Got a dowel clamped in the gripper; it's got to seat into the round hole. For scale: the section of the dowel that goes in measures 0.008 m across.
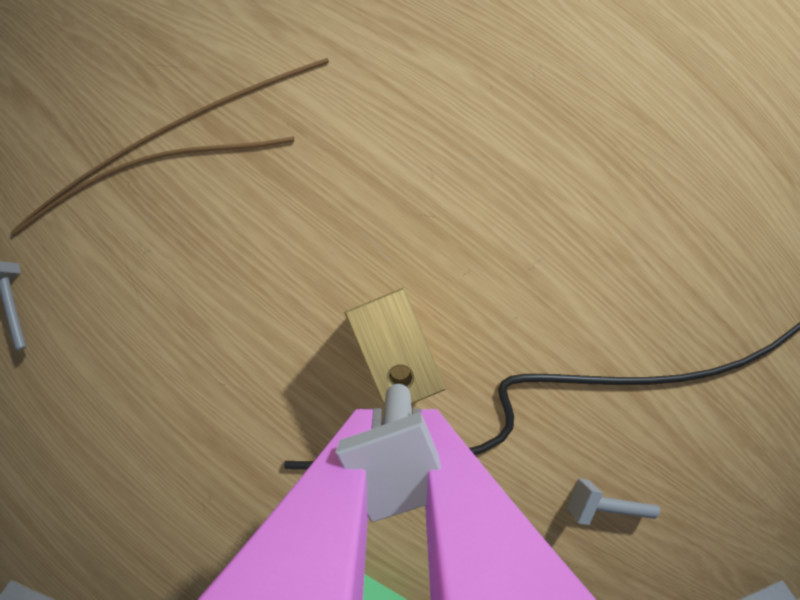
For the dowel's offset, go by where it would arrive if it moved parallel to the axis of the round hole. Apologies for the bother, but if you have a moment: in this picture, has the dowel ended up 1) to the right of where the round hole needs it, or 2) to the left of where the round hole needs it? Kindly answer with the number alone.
2

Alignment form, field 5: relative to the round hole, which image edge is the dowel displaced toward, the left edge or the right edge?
Left edge

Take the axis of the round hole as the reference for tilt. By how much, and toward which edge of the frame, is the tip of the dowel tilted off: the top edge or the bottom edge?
6° toward the top edge
